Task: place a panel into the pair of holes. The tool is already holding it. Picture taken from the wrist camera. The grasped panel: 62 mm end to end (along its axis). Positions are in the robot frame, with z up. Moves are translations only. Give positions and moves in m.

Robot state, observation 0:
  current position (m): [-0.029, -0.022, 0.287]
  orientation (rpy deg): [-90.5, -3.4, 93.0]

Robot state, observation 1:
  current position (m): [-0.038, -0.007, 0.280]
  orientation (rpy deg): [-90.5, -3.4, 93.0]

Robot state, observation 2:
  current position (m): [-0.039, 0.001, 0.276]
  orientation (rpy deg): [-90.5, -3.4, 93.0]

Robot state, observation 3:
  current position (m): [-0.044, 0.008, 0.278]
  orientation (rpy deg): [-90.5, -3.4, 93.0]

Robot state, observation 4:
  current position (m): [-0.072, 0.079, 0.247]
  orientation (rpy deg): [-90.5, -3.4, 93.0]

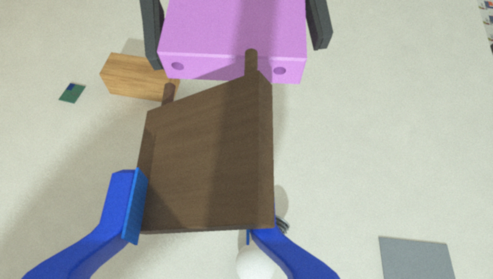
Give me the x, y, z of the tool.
[-0.072, 0.079, 0.247]

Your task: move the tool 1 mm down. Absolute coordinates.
[-0.072, 0.079, 0.246]

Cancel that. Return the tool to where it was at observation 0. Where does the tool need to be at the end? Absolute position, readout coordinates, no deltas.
[-0.029, -0.022, 0.287]
